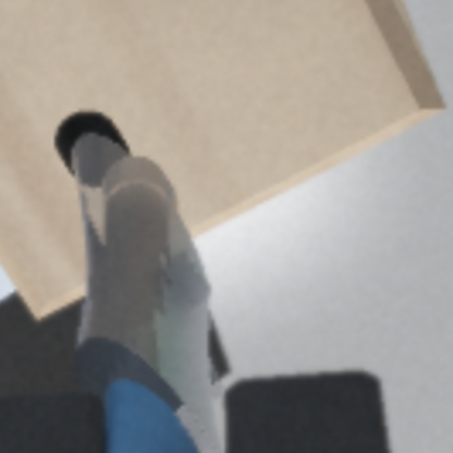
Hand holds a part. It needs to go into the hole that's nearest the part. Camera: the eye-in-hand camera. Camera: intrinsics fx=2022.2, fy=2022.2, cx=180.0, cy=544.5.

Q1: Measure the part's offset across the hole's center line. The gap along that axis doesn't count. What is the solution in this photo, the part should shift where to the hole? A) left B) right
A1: A

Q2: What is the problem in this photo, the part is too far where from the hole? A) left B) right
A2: B

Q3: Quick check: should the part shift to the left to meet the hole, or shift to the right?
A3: It should shift to the left.

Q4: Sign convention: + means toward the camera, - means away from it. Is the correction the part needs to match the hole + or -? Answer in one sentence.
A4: The correction is -.
